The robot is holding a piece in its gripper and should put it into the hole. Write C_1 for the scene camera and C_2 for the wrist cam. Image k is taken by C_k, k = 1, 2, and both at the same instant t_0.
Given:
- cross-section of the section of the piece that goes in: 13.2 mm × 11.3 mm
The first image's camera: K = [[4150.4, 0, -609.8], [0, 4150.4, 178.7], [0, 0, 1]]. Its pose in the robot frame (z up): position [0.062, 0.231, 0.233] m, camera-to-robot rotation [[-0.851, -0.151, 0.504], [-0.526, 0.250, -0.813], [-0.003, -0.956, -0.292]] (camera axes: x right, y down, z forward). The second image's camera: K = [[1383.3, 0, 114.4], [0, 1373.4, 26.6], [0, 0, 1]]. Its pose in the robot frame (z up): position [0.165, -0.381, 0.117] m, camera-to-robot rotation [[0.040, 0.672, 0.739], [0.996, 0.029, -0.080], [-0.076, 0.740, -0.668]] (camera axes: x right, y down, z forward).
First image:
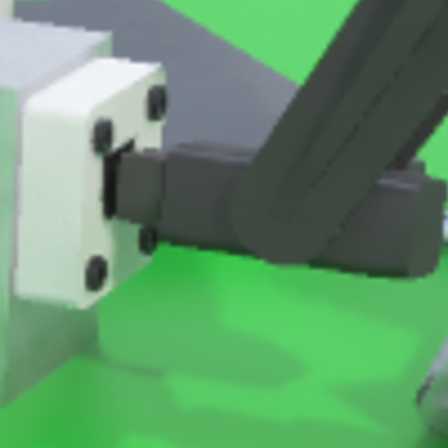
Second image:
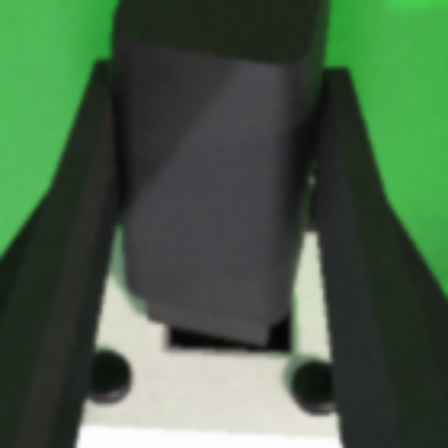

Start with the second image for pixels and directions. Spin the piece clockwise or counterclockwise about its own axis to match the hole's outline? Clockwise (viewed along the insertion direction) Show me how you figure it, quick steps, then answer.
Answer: Across its tip, its midline runs from (158, 279) to (275, 303)
Matched to the hole, that would run from (157, 288) to (276, 293)
So it's rolled about 11° clockwise
=> Counterclockwise

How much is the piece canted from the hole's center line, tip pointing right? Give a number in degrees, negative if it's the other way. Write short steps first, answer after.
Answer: Tip at (216, 291)
30 mm back along its center line: (219, 127)
If it were straight, that would be at (221, 126)
The difference has a component of 1.3 px left
At about 10.51 px/mm, that's 1.3 / 10.51 = 0.1 mm
Its back end leans asin(0.1 / 30) = 0° that way
=> 0

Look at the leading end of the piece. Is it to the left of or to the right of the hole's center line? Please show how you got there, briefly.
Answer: Tip at (216, 291), hole at (230, 304)
Gap along the axis ≈ 1.6 mm
Pushed straight in, it lands at (216, 298)
Its miss has a component of 14.6 px left
Scale that way ≈ 8.95 px/mm
Offset = 14.6 / 8.95 = 1.6 mm
=> Left

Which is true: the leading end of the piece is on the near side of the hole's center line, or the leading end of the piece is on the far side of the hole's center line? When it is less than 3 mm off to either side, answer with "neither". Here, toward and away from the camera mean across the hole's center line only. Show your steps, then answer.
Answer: The second image: tip at (216, 291), hole at (230, 304)
The first image: tip at (130, 184), hole at (117, 181)
Let g be the gap along the axis, d the offset away from the second image's camera, and s the offset to the right in the second image
s ≈ -1.6 mm
In the second image it looks 1.4 mm out along the axis: 0.51 g + 0.86 d + 0.01 s = 1.4
In the first image it looks 2.1 mm out along the axis: 0.94 g + 0.1 d - 0.33 s = 2.1
Solving: g = 1.6 mm, d = 0.7 mm
=> neither
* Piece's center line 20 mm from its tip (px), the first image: (248, 202)
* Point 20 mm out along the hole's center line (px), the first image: (234, 200)
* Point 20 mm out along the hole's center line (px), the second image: (235, 202)
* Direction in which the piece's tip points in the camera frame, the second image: [0.04, 0.67, 0.74]
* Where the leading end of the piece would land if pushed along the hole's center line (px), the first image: (121, 182)
